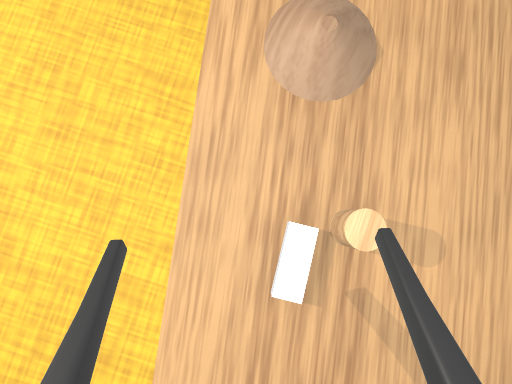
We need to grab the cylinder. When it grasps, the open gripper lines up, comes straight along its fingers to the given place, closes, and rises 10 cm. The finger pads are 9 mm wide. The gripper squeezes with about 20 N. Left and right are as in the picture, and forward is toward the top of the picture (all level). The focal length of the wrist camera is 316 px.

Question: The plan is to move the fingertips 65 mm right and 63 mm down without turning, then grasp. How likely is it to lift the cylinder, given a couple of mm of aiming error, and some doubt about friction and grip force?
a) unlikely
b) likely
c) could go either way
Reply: b
